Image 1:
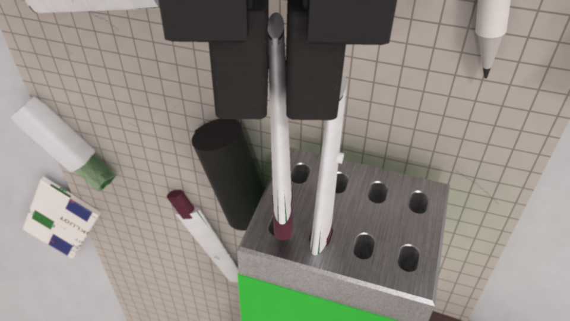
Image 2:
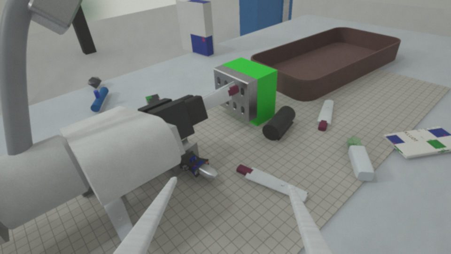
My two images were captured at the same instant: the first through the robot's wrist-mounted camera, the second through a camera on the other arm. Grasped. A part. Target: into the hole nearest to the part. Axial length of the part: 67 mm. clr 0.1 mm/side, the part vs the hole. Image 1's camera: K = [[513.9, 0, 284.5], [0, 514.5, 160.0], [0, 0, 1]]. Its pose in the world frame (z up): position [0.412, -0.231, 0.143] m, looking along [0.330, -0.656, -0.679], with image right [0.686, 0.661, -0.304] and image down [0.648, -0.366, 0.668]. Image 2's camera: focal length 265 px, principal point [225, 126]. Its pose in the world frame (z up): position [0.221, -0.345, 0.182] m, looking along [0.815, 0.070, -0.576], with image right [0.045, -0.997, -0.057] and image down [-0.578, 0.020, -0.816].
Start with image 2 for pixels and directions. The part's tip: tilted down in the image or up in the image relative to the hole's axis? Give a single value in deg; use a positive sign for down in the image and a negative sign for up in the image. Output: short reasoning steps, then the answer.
Tip at [237, 88]
30 mm back along its center line: [215, 99]
If it were straight, that would be at [215, 98]
The difference has a component of 0.8 px down in the image
At about 1.0 px/mm, that's 0.8 / 1.0 = 0.8 mm
Its rear end leans asin(0.8 / 30) = 2° that way, so its tip points up in the image
Final answer: -2
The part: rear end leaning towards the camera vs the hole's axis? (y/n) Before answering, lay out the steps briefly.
If it were straight, the part would be seen about 54° from end-on
It's seen about 52° from end-on
Its rear end leans 54 - 52 = 2° towards the camera, so its tip points away from the camera
Final answer: Yes
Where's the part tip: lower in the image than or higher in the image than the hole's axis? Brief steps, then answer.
Tip at [237, 88], hole at [242, 91]
Gap along the axis ≈ 4.5 mm
Pushed straight in, it lands at [240, 87]
Its miss has a component of 5.2 px up in the image
Scale that way ≈ 0.94 px/mm
Offset = 5.2 / 0.94 = 5.5 mm
Final answer: Higher
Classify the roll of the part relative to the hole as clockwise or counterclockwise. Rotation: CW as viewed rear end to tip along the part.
Counterclockwise
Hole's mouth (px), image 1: [279, 223]
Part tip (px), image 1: [283, 228]
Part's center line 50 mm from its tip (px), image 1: [278, 92]
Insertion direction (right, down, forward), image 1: [-0.02, 0.71, 0.71]
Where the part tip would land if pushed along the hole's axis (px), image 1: [283, 237]
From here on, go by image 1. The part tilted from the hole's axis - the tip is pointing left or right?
Right
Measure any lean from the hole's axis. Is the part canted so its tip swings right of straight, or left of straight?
Right
